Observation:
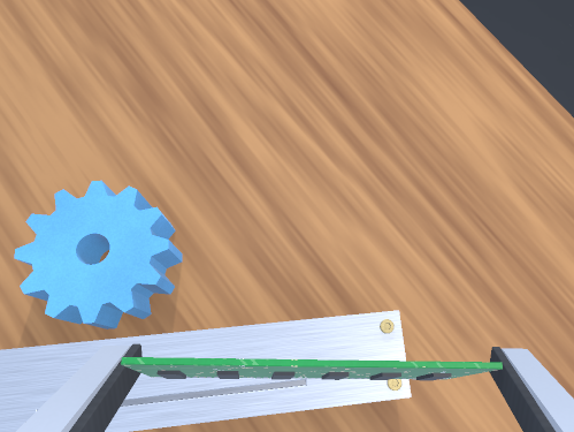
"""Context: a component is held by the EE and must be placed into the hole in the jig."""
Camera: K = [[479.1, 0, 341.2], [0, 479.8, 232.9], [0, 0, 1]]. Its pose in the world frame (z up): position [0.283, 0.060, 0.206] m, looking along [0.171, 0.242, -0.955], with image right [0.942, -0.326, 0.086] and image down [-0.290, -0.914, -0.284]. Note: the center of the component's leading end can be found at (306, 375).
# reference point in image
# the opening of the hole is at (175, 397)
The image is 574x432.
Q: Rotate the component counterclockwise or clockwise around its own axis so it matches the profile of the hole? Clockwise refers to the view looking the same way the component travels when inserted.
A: Counterclockwise
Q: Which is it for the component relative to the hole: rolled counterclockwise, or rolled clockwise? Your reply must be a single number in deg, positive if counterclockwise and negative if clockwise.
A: -6
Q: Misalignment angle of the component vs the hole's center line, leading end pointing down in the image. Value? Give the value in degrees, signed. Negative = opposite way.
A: +4
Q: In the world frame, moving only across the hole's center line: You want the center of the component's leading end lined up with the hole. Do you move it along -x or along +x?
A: -x
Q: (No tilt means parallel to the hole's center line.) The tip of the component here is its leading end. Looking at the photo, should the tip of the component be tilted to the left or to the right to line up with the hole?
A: To the right.
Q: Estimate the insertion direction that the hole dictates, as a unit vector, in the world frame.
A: [0.00, 0.00, -1.00]
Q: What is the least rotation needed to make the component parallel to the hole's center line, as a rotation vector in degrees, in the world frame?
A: [2, -7, 0]
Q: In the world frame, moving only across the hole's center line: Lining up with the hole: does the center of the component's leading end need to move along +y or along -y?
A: +y
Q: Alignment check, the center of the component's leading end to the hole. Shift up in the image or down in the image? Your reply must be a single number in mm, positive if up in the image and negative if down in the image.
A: -7
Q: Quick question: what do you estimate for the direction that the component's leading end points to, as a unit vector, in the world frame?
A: [-0.11, -0.04, -0.99]
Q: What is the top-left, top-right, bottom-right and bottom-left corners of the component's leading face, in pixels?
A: (160, 371), (439, 374), (439, 379), (159, 377)
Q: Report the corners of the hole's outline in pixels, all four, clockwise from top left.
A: (42, 409), (300, 380), (301, 385), (41, 415)
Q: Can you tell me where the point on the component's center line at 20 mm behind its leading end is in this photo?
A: (315, 369)
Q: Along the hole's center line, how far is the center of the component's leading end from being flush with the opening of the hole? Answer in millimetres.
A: Hard to tell when looking along the axis: roughly 22 to 41 mm. A side view would settle it.
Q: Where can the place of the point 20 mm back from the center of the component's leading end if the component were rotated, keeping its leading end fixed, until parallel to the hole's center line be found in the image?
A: (308, 375)
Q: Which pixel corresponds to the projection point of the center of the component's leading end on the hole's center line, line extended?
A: (154, 400)
